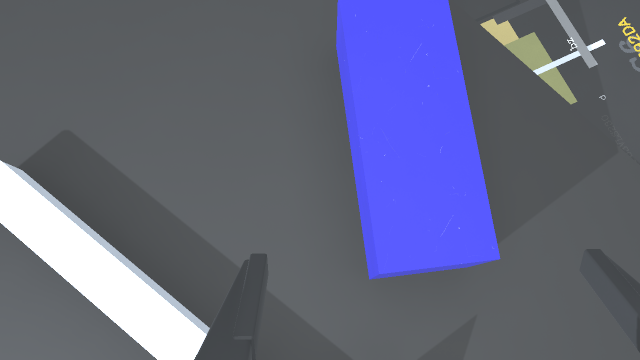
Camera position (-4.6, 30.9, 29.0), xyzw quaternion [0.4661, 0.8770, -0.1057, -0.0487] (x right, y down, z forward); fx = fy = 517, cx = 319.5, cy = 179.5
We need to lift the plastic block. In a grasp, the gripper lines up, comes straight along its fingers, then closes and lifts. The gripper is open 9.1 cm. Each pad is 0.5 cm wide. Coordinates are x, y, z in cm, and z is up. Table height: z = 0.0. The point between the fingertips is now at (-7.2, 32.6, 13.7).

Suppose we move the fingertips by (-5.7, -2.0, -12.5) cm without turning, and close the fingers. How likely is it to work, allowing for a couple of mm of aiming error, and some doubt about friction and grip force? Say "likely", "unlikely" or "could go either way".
likely
